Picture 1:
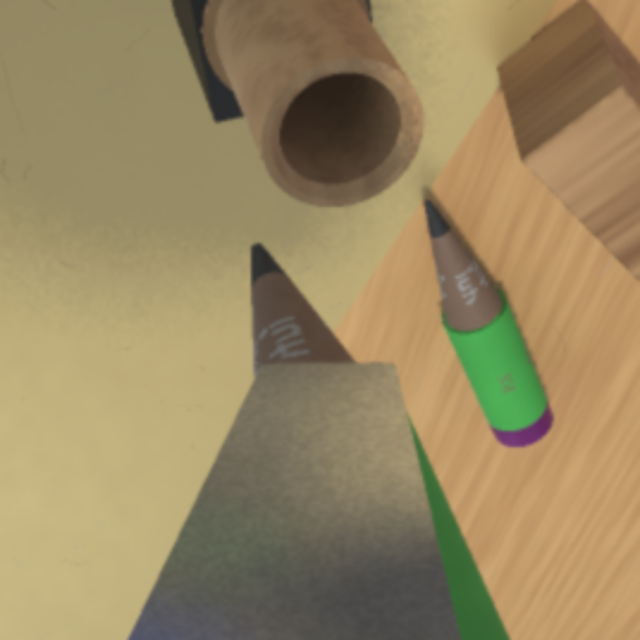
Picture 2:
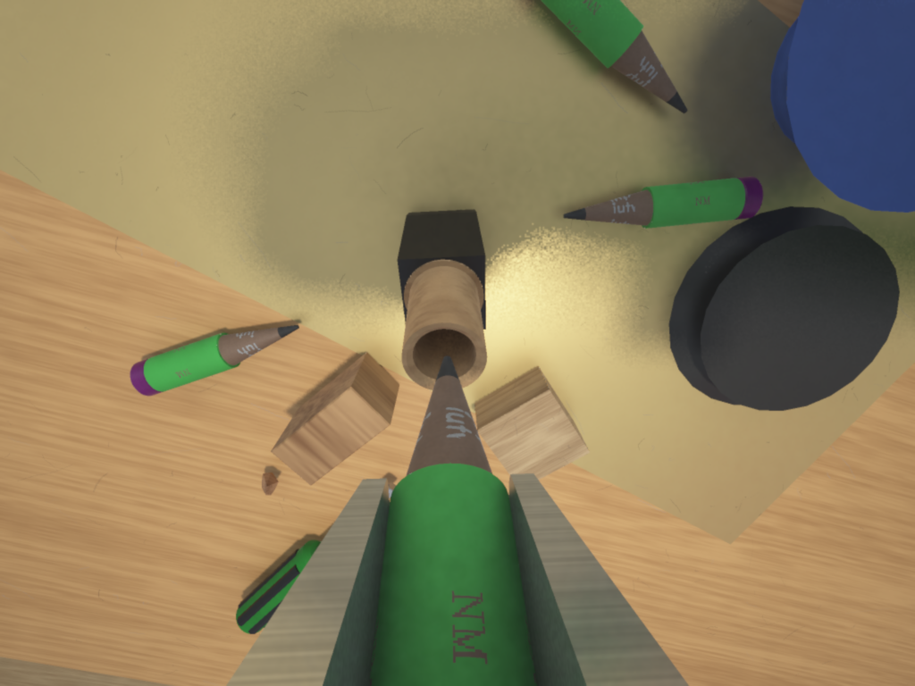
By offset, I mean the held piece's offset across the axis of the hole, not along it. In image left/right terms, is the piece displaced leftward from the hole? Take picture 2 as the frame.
No
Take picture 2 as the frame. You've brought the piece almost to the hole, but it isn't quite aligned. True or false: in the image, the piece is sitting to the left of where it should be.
False
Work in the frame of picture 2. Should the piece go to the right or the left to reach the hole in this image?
The left
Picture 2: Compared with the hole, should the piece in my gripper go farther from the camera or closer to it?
It should go farther from the camera.
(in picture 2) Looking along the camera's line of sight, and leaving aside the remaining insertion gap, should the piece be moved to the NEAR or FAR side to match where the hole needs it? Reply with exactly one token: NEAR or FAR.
FAR
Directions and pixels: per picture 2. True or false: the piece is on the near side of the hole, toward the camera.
True
